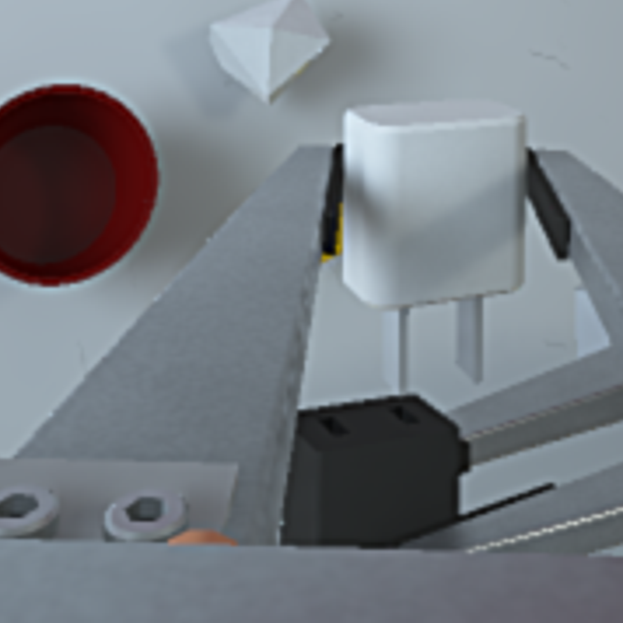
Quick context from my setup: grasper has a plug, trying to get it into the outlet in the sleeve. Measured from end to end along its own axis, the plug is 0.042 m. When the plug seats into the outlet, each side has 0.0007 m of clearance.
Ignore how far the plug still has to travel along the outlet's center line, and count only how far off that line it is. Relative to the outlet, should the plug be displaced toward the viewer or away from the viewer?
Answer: Away from the viewer

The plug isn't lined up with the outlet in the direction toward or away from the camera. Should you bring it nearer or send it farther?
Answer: Farther

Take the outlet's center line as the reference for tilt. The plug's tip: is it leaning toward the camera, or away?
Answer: away

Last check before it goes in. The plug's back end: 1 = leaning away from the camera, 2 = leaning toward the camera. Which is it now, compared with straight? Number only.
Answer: 2

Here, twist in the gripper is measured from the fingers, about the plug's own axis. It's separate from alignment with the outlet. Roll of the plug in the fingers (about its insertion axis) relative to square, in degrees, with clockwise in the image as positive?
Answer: -22°

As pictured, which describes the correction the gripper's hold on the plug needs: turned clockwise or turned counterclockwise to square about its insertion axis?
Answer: It needs to be turned clockwise.

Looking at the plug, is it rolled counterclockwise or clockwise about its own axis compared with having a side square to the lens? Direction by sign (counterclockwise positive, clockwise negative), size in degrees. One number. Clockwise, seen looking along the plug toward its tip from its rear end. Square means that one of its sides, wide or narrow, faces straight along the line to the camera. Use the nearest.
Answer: 25

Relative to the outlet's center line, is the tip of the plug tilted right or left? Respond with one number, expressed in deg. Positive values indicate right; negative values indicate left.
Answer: -1

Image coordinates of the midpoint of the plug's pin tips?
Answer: [432, 381]

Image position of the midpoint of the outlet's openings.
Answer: [369, 420]

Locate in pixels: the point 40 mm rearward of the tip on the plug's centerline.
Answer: [435, 122]

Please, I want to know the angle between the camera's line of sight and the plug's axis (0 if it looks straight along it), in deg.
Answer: 65°

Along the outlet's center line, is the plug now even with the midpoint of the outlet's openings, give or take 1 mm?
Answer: No

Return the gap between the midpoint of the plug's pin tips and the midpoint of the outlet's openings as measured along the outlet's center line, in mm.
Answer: 10 mm

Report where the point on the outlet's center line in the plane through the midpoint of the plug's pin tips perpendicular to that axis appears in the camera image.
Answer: [369, 354]

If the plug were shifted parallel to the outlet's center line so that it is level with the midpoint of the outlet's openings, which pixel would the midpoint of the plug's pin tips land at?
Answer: [432, 453]
